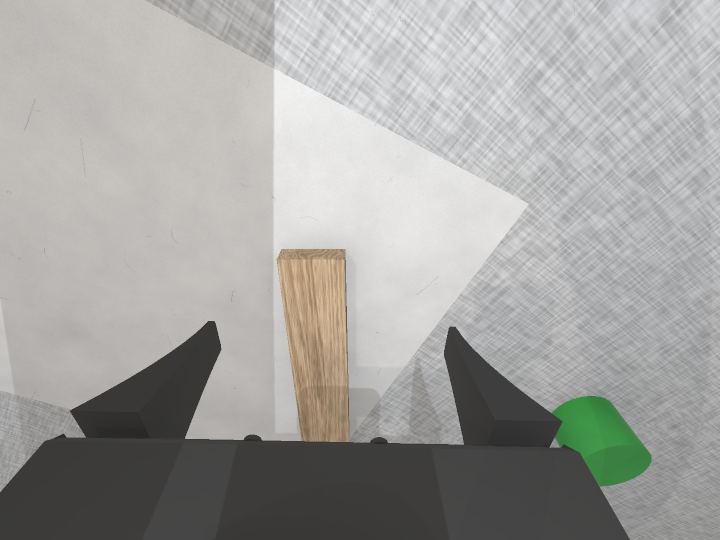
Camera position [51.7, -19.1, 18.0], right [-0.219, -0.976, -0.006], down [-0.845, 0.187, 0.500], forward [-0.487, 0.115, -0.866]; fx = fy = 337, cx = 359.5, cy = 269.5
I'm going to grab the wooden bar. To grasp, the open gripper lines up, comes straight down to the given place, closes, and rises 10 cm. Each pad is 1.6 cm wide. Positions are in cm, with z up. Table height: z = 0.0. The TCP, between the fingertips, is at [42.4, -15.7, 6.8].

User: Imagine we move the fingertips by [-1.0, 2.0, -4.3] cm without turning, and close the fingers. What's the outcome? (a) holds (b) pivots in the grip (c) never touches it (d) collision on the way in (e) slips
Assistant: c

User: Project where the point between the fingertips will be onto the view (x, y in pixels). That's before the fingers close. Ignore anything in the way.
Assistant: [309, 305]

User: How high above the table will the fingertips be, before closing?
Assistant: 2.5 cm

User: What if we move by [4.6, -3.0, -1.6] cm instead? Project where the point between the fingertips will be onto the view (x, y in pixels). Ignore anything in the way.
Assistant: [377, 212]

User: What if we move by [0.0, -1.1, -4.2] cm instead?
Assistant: [358, 281]

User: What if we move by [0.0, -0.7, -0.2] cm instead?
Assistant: [348, 331]

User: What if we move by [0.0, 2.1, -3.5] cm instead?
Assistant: [299, 300]

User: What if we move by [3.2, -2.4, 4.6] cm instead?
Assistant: [377, 348]

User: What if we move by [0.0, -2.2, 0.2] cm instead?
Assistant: [383, 331]

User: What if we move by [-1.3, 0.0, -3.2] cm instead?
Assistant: [343, 314]
